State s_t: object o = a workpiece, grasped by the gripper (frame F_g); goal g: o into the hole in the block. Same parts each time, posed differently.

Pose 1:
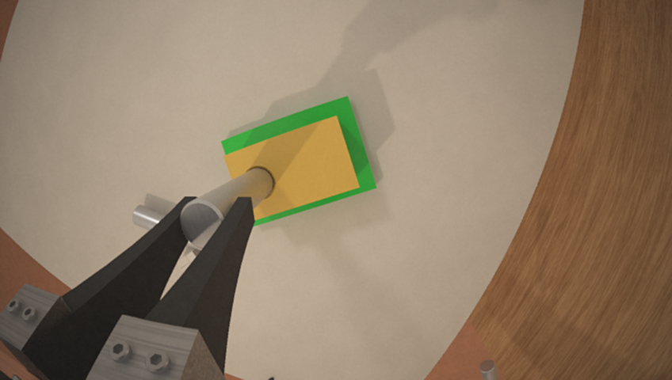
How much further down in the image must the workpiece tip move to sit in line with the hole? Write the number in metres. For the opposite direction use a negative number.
0.0000
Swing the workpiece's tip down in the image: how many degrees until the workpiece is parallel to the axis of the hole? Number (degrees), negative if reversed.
-0.4
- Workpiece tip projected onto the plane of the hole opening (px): [258, 183]

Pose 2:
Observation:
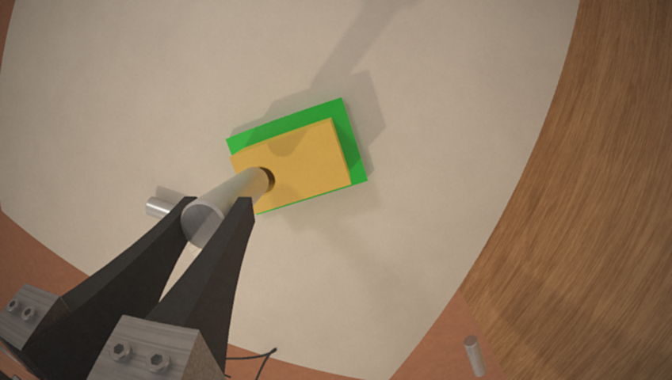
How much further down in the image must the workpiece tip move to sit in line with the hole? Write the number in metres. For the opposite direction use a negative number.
0.0065
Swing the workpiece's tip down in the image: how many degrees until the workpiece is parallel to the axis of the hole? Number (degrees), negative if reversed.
-5.6
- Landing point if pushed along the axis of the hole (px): [262, 172]

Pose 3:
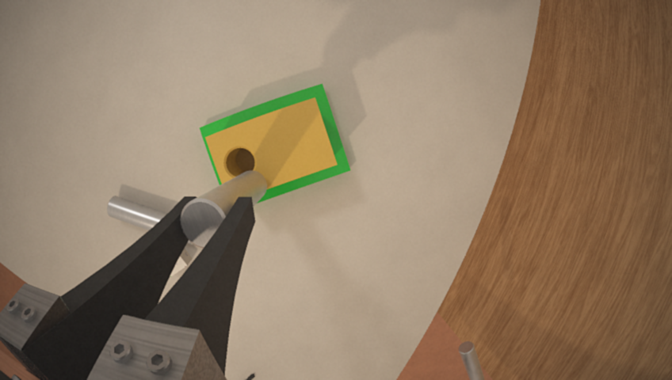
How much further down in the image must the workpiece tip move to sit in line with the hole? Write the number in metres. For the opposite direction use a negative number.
-0.0144
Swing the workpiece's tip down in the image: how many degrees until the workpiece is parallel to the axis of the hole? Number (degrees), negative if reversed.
0.4
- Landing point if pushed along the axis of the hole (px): [253, 184]

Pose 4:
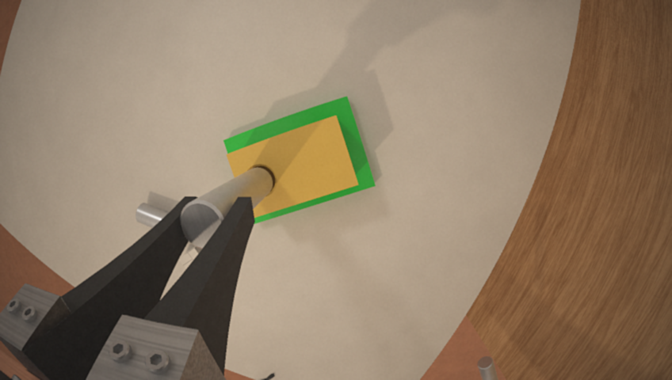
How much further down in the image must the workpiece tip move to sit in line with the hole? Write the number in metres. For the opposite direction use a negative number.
0.0000
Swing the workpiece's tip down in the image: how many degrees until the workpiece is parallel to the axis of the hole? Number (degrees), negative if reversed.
0.0
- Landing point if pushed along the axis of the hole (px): [260, 180]
